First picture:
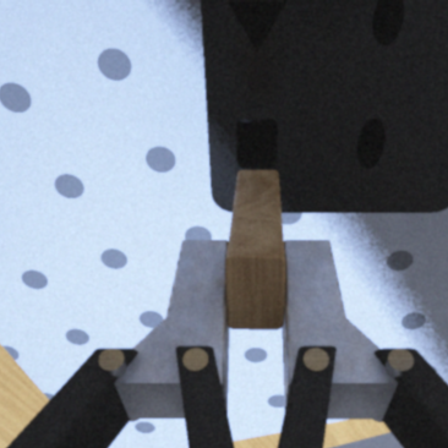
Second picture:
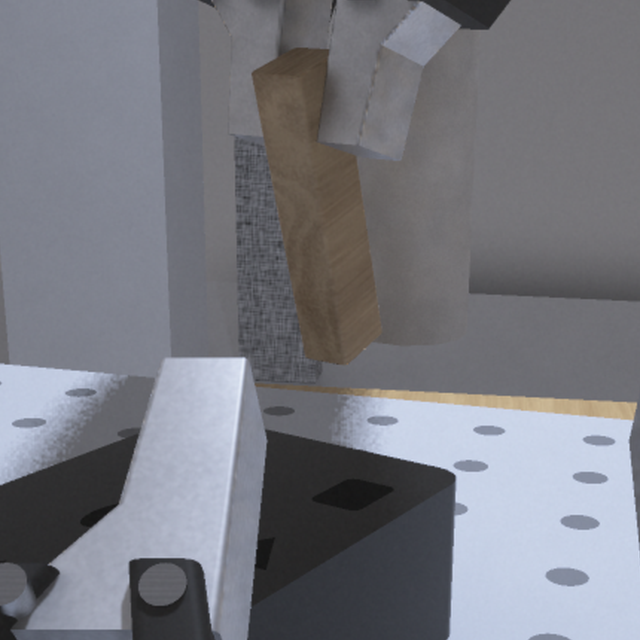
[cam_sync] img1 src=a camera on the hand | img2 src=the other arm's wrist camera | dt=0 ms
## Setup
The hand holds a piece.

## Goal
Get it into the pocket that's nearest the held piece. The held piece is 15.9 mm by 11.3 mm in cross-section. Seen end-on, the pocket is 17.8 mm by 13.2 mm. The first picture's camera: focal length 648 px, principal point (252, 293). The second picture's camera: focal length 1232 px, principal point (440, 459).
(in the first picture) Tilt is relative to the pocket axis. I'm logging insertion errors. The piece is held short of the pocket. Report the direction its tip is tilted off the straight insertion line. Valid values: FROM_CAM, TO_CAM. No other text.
FROM_CAM
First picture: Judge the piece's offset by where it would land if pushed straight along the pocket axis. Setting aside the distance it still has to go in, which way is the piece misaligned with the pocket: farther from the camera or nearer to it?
Nearer
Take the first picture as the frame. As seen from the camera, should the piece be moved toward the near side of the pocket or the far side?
far
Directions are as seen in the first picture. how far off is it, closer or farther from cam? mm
closer, 4.1 mm
